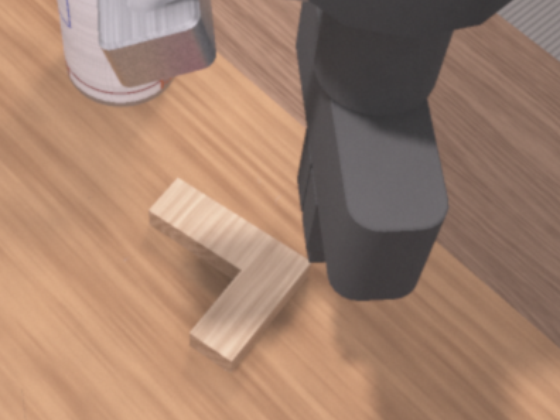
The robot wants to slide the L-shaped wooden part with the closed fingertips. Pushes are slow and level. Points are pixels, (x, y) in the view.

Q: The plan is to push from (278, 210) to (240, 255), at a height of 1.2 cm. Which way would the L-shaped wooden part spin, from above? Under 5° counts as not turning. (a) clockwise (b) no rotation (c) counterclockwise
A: b
